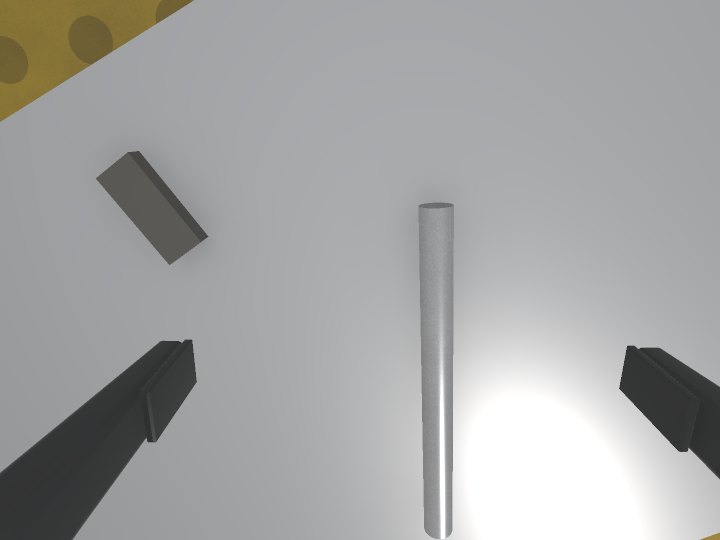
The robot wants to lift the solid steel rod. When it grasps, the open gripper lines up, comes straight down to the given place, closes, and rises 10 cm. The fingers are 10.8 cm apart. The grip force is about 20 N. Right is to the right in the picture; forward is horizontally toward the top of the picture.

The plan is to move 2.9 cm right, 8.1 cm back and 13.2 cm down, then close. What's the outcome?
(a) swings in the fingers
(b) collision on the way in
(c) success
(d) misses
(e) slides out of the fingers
c
